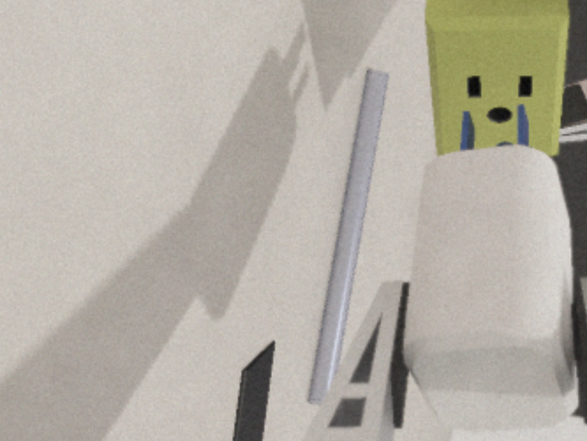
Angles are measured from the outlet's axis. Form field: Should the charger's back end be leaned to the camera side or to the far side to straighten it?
The back end should be leaned 3° to the far side.
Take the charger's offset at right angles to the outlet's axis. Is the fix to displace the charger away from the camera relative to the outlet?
Yes
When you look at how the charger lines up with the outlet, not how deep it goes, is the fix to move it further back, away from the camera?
Yes
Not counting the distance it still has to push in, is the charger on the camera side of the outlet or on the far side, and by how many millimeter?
On the camera side, 6 mm.
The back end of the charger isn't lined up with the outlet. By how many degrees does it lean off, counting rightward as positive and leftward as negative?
-2°
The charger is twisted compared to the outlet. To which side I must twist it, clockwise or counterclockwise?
Clockwise
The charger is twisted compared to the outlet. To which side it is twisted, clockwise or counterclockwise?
Counterclockwise
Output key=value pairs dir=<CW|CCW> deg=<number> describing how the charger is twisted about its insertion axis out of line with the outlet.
dir=CCW deg=12
